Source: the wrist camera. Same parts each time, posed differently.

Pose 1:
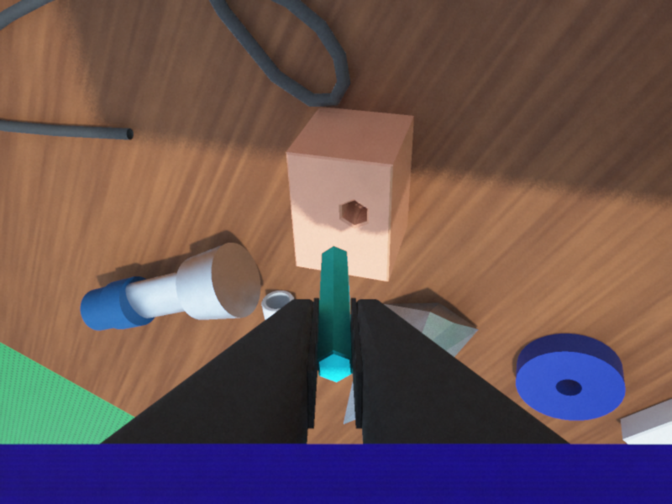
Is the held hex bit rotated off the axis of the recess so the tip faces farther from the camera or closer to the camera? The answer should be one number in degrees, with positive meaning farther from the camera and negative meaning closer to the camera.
16.7
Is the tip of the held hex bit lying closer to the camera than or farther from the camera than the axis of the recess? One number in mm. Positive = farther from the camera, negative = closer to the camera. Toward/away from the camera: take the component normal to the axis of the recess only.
1
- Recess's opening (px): (353, 214)
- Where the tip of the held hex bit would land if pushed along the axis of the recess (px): (353, 218)

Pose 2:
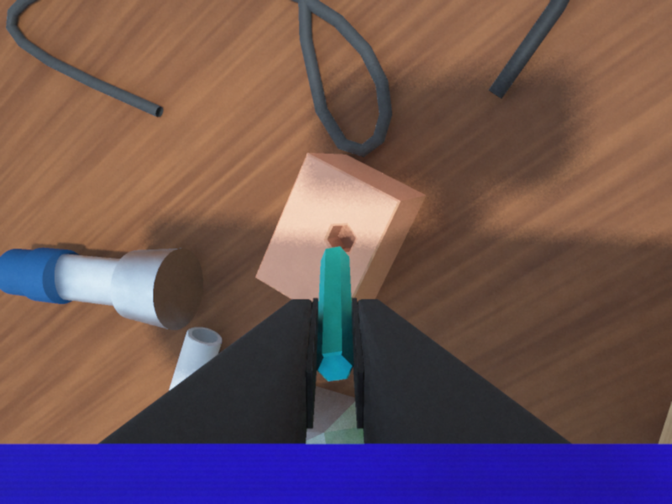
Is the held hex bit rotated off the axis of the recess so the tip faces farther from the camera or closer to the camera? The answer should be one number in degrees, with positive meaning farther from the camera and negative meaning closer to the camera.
13.3
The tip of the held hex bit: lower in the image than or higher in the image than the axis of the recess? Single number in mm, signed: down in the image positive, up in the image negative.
4
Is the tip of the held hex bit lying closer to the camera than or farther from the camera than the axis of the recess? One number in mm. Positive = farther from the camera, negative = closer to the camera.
-1
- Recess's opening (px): (340, 239)
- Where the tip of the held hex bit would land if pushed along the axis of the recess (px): (348, 252)

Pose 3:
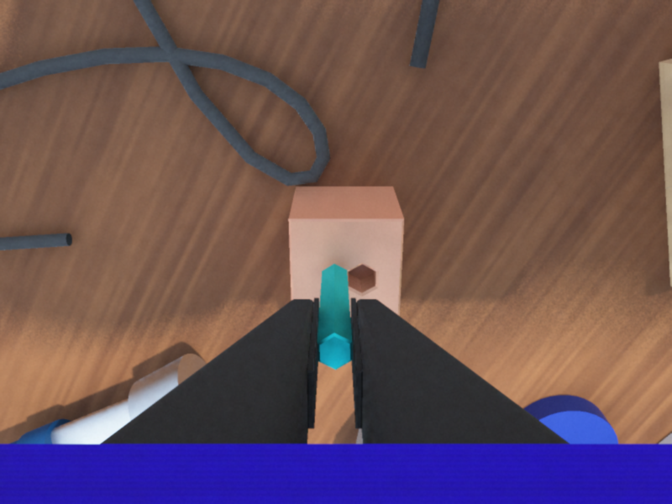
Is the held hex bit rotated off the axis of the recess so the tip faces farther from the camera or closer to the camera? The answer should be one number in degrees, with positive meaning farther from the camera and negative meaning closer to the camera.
6.4
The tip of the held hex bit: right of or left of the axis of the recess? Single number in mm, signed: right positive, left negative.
-7
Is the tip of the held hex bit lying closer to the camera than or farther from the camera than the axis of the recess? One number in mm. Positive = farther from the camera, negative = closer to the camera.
-2
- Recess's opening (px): (362, 279)
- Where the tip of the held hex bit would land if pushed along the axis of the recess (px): (334, 273)

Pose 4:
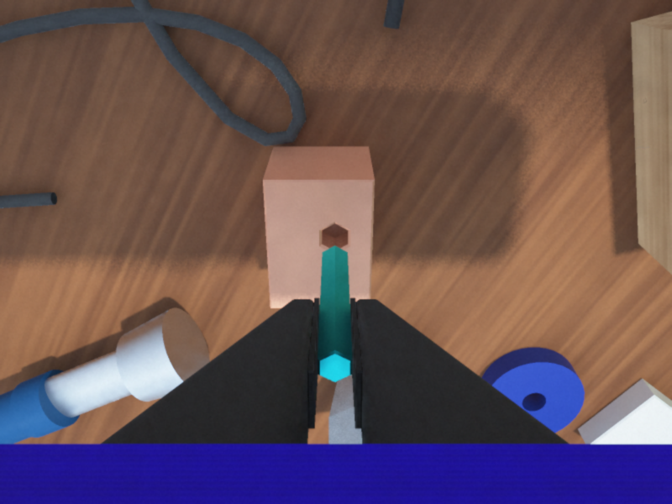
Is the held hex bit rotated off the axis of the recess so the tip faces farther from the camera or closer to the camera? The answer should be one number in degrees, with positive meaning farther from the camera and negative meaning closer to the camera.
0.0
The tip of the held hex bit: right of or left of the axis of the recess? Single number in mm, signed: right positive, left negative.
0
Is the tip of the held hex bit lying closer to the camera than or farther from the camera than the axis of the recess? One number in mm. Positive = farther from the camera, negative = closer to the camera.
0
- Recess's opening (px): (334, 238)
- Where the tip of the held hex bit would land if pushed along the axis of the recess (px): (334, 238)

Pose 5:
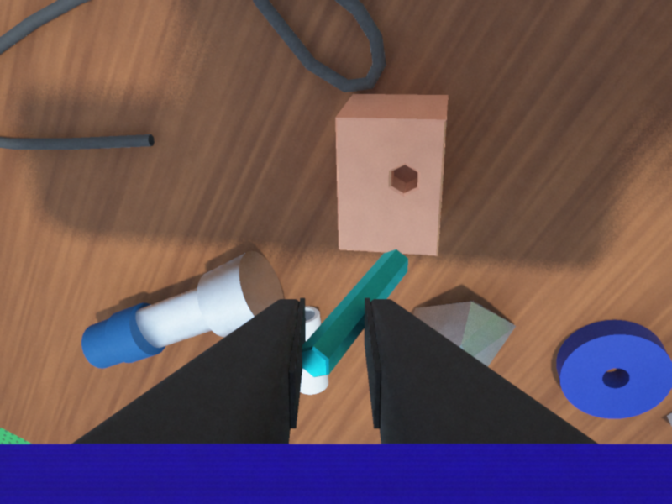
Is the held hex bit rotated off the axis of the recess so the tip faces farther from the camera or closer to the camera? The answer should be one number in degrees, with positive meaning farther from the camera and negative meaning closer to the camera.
-2.9
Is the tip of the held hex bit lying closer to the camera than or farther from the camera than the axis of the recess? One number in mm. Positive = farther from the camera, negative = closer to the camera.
12
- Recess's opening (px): (404, 180)
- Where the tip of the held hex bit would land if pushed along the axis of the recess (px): (403, 225)
